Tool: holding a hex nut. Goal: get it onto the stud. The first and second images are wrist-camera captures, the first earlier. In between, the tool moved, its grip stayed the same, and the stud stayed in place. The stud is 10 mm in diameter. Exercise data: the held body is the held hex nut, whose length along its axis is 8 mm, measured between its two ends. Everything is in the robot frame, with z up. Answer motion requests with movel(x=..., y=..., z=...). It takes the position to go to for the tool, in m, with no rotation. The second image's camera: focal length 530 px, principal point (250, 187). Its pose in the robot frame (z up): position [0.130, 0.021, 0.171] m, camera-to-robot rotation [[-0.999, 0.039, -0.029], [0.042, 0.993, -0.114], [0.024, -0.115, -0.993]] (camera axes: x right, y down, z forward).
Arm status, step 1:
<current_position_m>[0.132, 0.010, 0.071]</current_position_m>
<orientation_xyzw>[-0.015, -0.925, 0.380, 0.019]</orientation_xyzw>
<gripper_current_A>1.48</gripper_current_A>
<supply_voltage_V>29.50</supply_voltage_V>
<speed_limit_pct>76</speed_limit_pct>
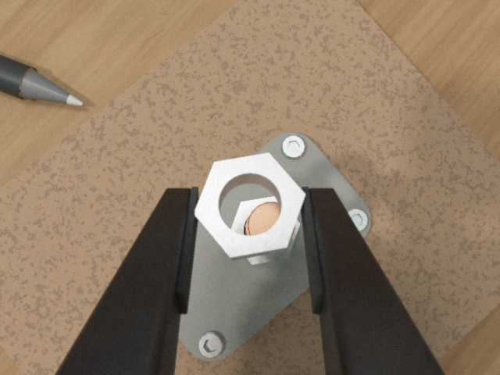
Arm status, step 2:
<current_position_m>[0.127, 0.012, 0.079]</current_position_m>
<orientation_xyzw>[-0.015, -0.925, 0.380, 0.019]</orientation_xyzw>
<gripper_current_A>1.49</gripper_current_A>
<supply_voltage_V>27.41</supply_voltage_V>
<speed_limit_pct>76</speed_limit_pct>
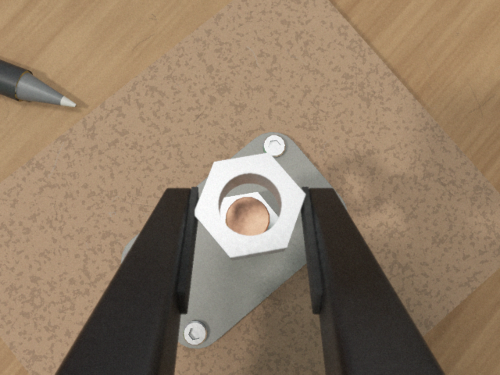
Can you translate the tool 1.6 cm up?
movel(x=0.127, y=0.012, z=0.095)
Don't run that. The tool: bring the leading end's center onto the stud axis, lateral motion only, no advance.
movel(x=0.127, y=0.012, z=0.079)
